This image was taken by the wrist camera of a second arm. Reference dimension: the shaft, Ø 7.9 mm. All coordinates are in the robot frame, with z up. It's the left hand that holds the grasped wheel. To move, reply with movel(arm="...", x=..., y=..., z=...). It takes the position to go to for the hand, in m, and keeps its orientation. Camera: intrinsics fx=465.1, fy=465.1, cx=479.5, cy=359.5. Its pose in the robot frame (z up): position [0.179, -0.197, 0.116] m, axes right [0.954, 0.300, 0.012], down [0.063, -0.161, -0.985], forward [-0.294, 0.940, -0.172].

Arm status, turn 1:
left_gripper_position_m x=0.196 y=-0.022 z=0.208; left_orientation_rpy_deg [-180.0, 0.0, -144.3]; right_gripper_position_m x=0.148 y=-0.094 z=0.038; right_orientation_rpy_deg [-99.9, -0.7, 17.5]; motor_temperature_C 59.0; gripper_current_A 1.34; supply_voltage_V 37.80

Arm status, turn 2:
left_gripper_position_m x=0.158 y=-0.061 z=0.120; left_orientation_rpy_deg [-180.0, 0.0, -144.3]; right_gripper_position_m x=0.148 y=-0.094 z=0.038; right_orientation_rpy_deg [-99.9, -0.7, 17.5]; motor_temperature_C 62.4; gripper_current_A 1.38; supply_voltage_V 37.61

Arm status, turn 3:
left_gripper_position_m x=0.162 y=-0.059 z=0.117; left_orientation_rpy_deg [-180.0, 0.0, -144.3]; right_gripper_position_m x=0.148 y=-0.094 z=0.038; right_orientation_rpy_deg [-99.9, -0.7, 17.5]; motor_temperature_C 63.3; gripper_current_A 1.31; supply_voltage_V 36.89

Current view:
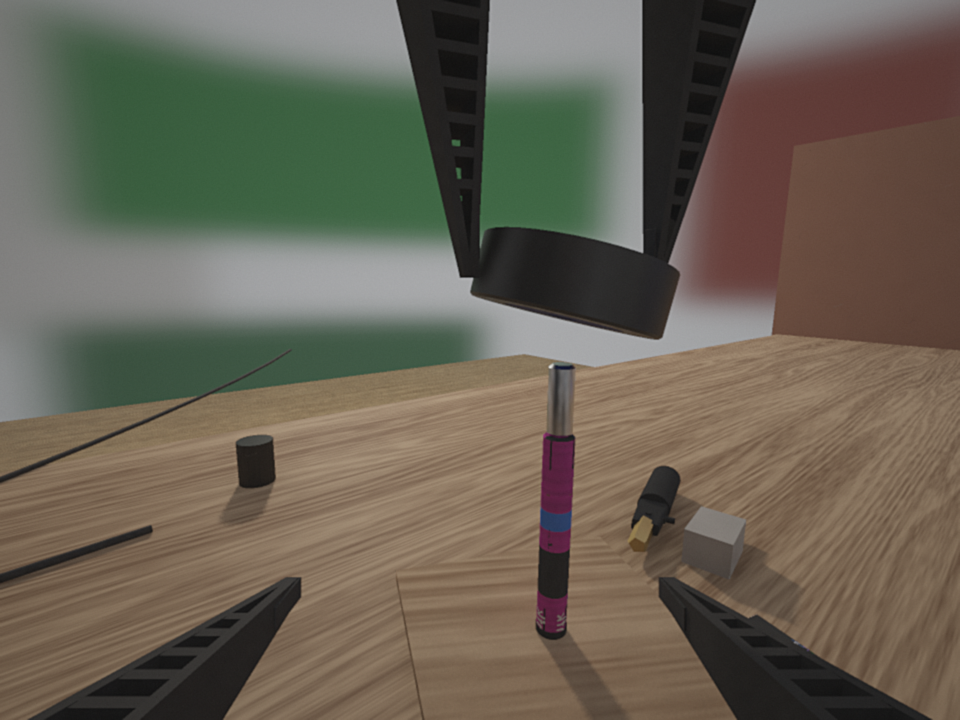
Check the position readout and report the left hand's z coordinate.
0.117
